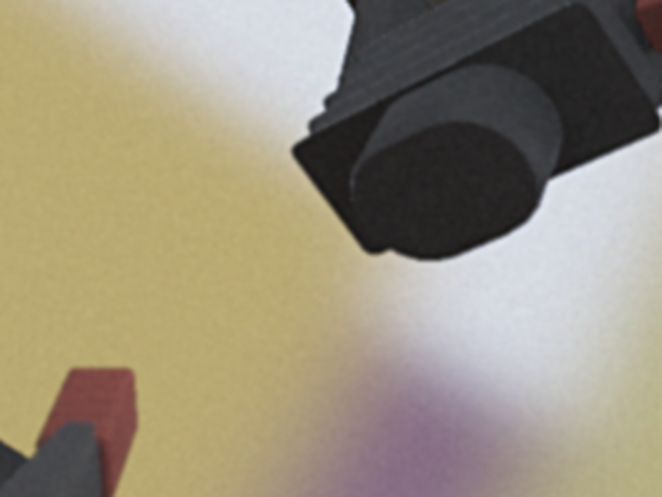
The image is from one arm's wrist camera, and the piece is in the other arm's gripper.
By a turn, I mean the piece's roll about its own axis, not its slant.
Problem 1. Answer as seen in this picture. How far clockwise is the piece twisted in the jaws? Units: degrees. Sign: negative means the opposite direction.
-5

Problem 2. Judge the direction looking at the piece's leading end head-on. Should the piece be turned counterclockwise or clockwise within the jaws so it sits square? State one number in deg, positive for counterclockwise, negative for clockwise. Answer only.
-5

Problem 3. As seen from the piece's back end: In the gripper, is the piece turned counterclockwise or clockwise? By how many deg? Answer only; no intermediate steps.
Clockwise, 5°

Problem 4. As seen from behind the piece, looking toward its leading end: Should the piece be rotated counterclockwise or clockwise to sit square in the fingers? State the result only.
Counterclockwise
